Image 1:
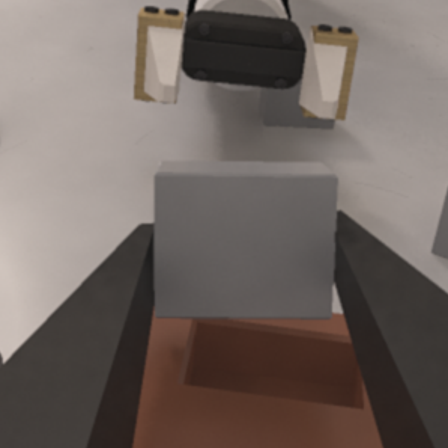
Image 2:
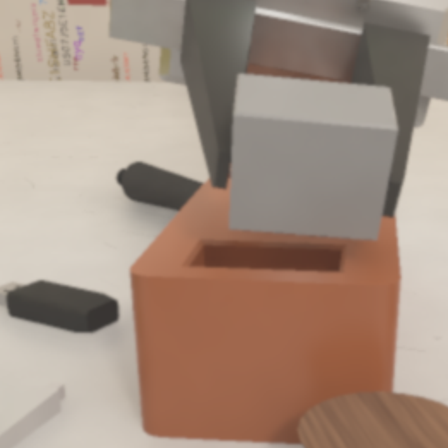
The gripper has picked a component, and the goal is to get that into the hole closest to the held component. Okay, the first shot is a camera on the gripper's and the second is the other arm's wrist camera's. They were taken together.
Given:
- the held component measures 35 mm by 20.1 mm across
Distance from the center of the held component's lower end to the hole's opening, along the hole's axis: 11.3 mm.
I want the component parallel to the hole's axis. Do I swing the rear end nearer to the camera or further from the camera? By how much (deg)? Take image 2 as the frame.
18° further

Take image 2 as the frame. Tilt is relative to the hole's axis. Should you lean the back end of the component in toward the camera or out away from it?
away

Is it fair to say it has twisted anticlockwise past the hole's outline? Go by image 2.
Yes

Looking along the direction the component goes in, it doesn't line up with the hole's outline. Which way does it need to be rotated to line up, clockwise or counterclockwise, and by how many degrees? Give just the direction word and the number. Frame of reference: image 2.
clockwise 6

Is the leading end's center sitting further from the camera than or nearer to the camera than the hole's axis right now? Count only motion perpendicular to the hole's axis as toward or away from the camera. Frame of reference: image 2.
nearer

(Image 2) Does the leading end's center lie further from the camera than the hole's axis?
no

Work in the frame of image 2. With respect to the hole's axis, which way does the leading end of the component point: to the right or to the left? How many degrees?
4° left

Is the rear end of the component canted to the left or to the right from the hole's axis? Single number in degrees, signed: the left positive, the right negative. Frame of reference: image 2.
-4

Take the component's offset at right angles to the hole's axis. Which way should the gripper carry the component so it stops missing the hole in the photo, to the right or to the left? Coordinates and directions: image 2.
It should carry it to the left.

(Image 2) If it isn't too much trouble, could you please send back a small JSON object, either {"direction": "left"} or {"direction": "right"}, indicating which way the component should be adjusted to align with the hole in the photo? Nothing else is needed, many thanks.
{"direction": "left"}
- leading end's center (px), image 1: (241, 305)
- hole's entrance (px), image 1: (276, 359)
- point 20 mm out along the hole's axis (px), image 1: (289, 281)
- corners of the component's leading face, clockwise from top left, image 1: (162, 292), (316, 293), (328, 319), (157, 318)
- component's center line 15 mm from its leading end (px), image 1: (242, 234)
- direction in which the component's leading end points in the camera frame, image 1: [-0.02, 0.97, 0.22]
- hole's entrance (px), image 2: (267, 255)
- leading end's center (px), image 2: (302, 213)
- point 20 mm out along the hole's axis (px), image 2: (267, 174)
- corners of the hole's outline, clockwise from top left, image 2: (203, 240), (342, 245), (339, 271), (186, 265)
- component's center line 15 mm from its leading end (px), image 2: (309, 157)
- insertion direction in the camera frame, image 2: [-0.01, 0.89, 0.45]
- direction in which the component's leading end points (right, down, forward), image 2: [-0.10, 0.71, 0.70]
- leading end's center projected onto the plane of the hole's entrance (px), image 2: (302, 258)
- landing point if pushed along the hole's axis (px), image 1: (236, 348)
